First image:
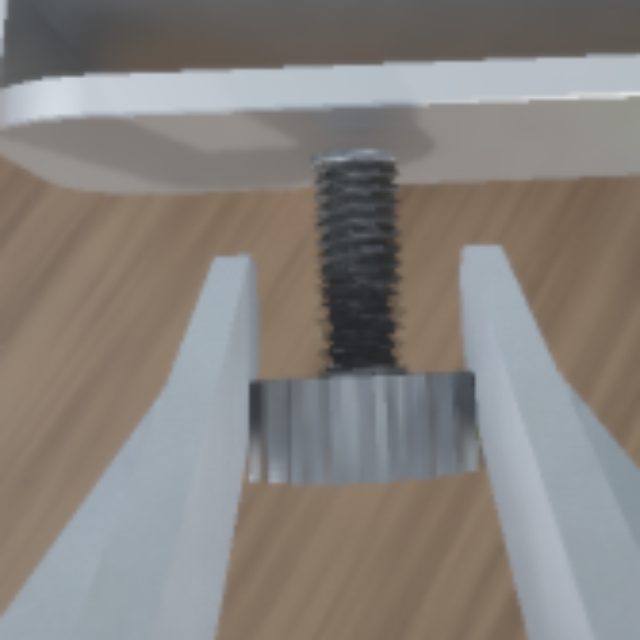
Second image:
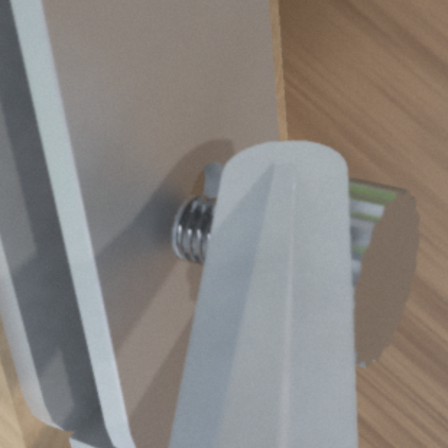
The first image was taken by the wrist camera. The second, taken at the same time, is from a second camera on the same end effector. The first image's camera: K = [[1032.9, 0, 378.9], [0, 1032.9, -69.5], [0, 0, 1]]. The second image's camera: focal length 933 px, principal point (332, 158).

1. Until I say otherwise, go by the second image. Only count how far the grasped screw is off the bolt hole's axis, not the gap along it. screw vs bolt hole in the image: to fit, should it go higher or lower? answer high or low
high

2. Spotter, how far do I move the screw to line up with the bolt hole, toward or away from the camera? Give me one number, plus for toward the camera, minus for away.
-8.3 mm
